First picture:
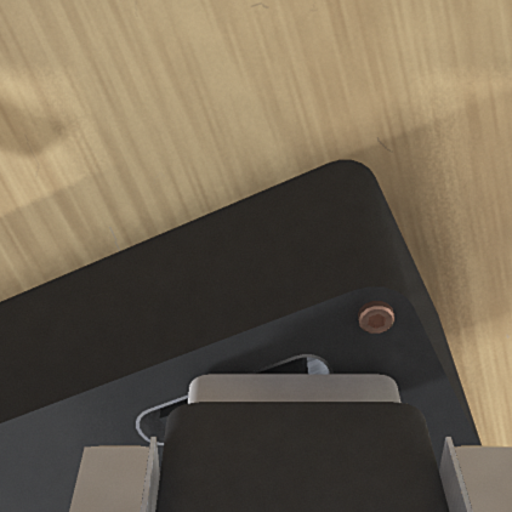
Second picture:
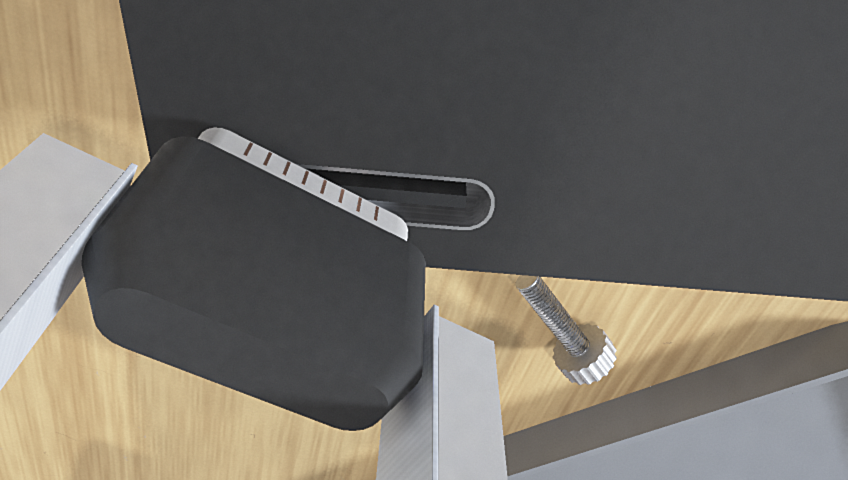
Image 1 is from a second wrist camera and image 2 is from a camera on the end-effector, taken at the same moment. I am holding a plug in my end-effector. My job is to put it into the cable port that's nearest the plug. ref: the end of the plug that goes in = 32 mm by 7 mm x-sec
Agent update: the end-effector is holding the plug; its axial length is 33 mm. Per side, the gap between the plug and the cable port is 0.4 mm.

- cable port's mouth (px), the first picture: [232, 401]
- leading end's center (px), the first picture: [293, 390]
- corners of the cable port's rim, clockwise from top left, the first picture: [131, 418], [316, 351], [336, 384], [155, 447]
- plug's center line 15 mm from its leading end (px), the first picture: [298, 469]
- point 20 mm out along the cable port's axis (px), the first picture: [229, 510]
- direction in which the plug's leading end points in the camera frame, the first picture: [0.00, -0.53, 0.85]
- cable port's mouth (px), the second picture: [378, 197]
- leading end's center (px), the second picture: [306, 192]
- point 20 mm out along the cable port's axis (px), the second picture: [364, 287]
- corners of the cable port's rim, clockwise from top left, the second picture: [264, 164], [493, 184], [485, 228], [267, 210]
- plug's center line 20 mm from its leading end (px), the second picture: [276, 282]
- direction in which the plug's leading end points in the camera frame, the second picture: [0.02, -0.59, 0.81]
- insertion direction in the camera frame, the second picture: [0.02, -0.59, 0.81]
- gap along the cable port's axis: 1.3 mm
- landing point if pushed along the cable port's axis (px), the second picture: [308, 187]
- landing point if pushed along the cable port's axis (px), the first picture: [292, 383]
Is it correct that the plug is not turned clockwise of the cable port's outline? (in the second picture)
No
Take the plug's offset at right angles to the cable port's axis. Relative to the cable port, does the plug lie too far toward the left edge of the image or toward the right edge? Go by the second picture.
It lies too far toward the left edge.
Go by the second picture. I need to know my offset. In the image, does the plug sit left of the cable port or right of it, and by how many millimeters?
Left of it, 10.1 mm
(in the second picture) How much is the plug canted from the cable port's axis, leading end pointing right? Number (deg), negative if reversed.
0
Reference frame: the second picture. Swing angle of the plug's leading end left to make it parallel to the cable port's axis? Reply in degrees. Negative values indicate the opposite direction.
0
